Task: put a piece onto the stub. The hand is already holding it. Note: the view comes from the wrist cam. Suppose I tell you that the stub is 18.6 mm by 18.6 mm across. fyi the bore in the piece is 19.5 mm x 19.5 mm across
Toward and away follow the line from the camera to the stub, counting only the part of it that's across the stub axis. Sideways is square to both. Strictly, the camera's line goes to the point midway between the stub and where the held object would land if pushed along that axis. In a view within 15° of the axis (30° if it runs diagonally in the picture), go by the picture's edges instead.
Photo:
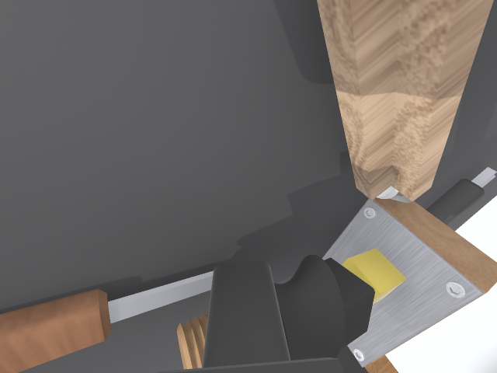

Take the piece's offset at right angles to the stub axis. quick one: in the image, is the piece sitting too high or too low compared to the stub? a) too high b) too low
b

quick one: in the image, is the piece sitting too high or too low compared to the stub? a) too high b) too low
b

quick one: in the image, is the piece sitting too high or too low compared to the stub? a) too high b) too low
b

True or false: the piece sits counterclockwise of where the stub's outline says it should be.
True.

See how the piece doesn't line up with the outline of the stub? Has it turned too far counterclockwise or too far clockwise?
counterclockwise

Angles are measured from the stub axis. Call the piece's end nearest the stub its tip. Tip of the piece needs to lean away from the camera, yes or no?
Yes

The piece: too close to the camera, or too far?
Too close

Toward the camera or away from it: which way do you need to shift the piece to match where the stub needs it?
Away

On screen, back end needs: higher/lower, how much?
Higher, 2°

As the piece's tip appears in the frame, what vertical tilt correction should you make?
Tip tilted down
